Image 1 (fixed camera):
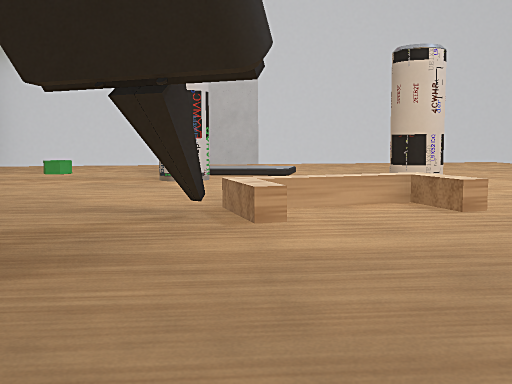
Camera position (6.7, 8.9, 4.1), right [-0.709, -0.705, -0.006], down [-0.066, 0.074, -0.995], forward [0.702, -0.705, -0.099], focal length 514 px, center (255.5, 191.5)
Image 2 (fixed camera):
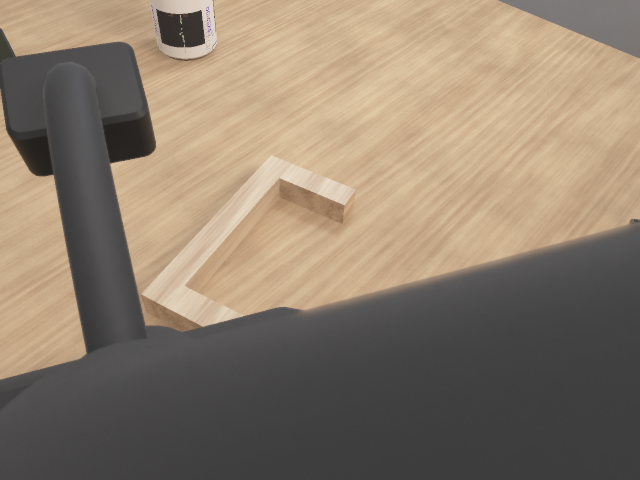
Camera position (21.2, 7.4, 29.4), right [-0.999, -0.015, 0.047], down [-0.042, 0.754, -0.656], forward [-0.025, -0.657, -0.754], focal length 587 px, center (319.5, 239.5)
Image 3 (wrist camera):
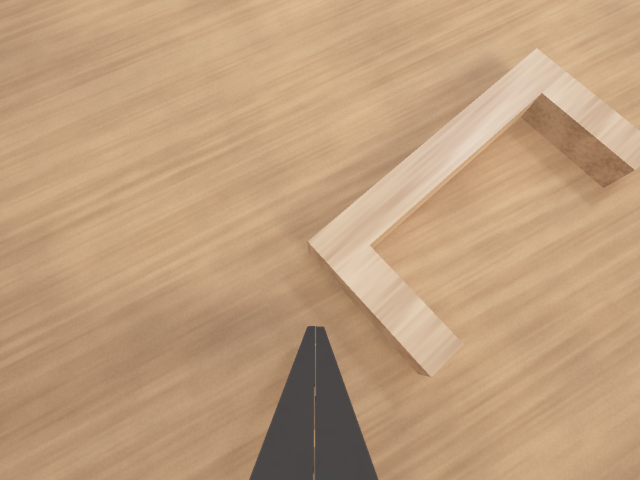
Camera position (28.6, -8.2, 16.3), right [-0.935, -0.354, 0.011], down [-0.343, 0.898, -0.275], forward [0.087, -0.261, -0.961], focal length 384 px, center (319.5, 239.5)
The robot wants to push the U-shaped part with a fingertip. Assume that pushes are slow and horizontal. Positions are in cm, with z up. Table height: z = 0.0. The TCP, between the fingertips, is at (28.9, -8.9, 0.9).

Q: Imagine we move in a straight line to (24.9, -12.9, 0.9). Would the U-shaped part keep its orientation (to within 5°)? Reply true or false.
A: false
